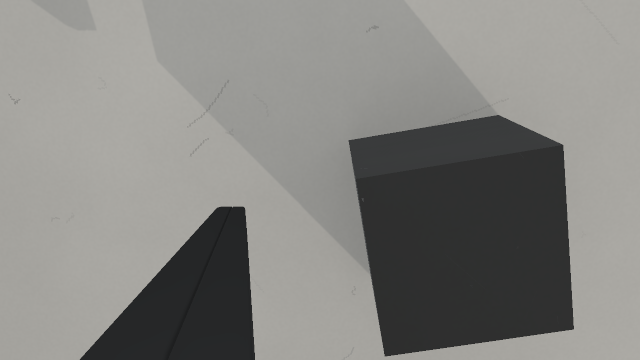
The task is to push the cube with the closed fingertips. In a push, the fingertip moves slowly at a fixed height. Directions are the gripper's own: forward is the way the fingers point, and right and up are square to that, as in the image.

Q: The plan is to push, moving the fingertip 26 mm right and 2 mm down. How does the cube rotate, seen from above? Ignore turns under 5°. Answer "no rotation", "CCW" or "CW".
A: no rotation

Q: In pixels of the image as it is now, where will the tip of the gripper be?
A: (387, 229)
